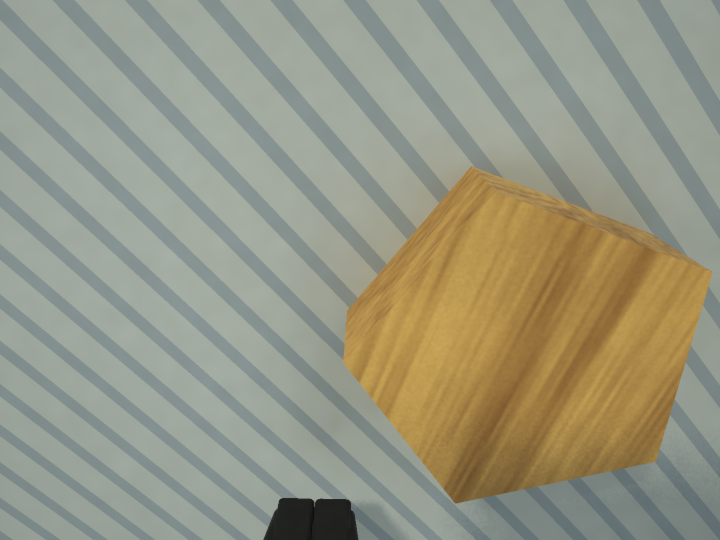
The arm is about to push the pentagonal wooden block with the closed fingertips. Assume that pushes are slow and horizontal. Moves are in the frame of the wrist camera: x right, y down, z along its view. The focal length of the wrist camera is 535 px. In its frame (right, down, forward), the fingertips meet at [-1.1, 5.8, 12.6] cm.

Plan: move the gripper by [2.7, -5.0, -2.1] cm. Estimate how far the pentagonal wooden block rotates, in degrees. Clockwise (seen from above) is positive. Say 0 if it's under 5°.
33

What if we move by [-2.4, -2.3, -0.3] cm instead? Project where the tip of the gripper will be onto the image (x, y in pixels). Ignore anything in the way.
[210, 419]

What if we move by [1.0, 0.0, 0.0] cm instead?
[356, 513]

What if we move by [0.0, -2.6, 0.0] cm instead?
[315, 402]
